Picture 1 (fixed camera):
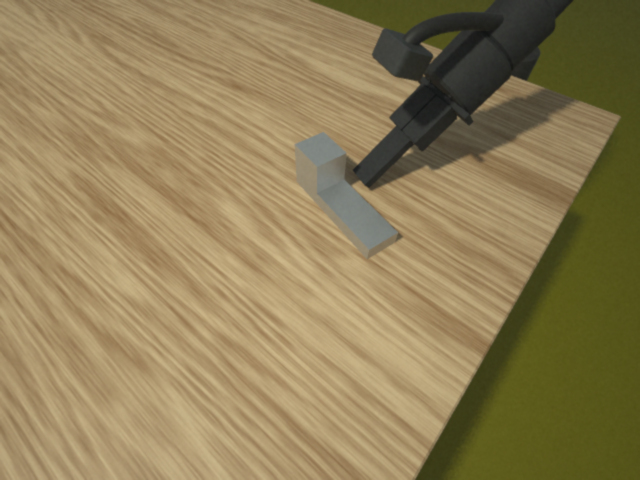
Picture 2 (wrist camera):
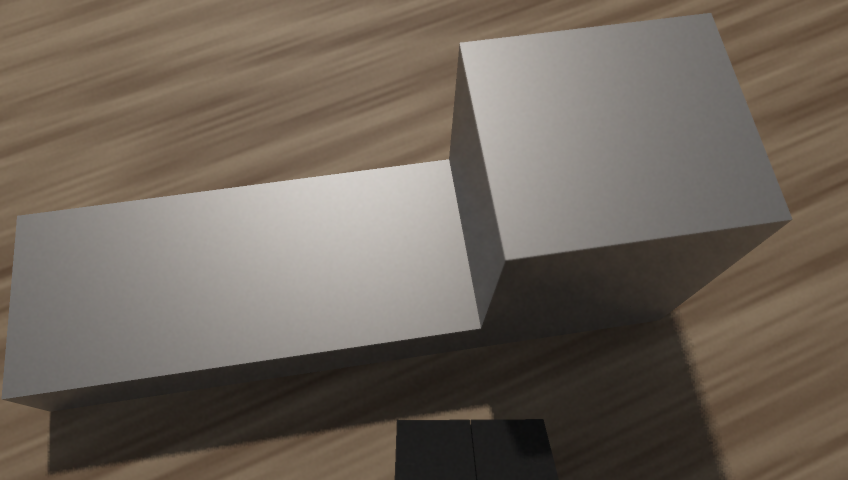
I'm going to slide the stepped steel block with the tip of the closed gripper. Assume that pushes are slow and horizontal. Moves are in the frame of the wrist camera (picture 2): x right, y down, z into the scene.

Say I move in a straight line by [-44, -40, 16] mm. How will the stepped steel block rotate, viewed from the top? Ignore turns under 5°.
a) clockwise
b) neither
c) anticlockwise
a

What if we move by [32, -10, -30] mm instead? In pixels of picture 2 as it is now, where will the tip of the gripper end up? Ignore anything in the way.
[696, 431]
